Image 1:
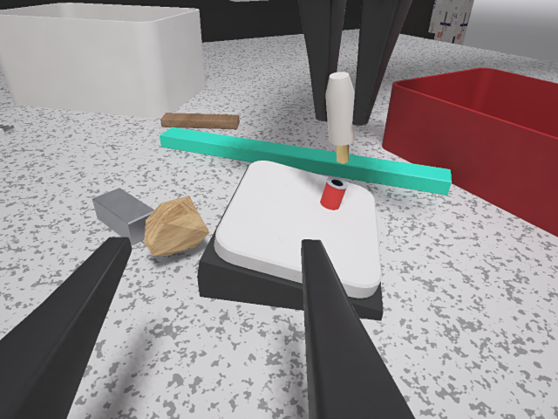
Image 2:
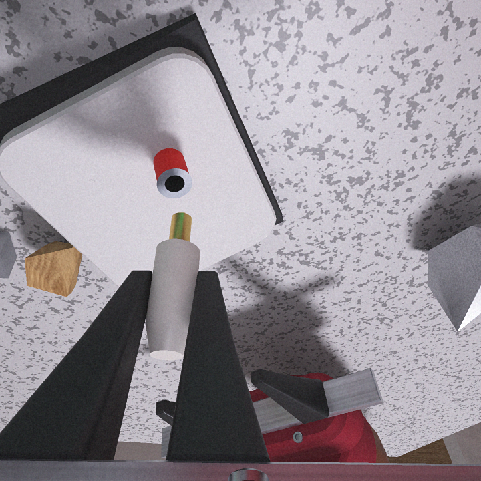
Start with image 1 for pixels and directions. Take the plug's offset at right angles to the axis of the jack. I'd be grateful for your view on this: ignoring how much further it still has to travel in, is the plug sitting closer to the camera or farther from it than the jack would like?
closer
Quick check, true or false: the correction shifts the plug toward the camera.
False
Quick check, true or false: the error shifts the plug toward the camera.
True
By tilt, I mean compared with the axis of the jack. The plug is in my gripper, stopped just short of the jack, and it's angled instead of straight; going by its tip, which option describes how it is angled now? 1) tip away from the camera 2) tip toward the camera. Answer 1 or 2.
1
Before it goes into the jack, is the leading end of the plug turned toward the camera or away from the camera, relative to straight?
away
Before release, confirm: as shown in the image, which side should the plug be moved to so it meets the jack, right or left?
Right
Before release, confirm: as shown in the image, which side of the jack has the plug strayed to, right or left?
Left
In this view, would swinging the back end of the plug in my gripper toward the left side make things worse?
Yes
